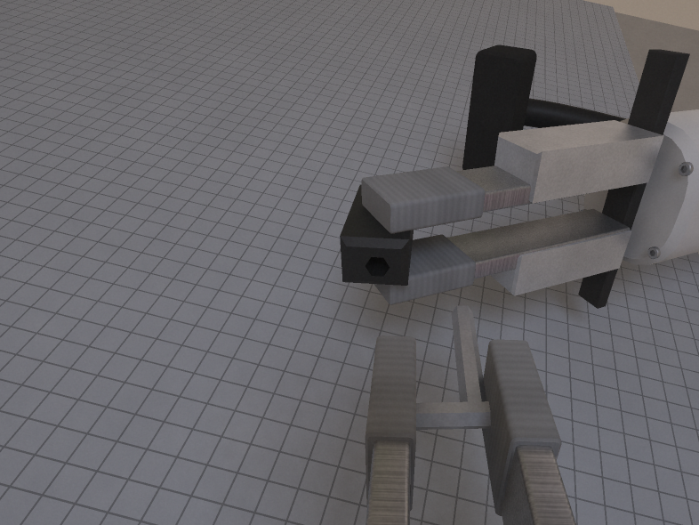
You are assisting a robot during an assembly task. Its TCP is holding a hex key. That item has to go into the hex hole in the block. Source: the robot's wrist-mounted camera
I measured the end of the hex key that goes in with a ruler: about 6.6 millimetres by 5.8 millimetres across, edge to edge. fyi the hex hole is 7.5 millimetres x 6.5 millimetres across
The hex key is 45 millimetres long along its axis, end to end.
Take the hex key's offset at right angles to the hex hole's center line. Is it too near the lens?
No
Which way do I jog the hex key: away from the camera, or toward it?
toward
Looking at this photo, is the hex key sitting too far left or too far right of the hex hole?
It's sitting too far right.
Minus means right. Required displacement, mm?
26.7 mm
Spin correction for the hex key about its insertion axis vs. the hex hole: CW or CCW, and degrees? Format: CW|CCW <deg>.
CW 5
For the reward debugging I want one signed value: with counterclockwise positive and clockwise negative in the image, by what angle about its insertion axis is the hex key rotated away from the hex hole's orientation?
5°
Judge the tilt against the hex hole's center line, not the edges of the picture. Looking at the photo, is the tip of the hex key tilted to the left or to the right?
To the left.
